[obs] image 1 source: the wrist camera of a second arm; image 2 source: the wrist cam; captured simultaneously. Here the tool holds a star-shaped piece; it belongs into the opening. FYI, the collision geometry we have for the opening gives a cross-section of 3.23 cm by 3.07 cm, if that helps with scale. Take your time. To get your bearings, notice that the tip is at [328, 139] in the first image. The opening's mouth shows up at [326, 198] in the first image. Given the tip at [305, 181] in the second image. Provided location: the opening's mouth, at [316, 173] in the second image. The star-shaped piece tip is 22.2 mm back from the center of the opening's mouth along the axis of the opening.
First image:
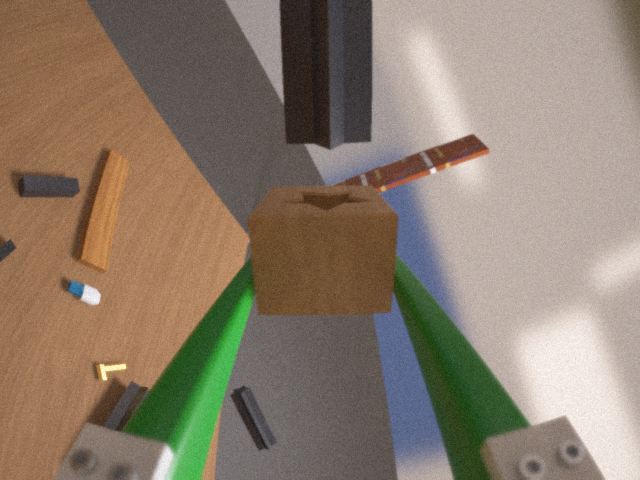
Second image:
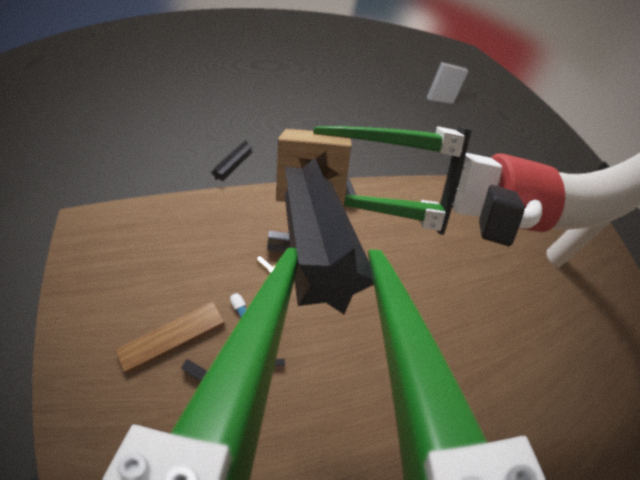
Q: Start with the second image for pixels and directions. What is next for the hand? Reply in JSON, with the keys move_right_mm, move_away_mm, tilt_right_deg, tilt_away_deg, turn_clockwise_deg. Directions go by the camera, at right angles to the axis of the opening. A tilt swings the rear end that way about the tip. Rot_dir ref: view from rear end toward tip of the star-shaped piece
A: {"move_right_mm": 5.8, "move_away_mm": 0.4, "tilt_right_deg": -11, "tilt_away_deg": 1, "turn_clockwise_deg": 1}
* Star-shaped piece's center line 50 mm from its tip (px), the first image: [325, 10]
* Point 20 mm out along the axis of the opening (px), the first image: [325, 145]
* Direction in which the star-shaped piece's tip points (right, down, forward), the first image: [0.02, 0.86, 0.52]
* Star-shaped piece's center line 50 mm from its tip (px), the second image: [315, 216]
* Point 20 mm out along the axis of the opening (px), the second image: [314, 182]
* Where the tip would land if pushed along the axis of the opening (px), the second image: [308, 170]
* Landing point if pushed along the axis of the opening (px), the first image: [329, 195]
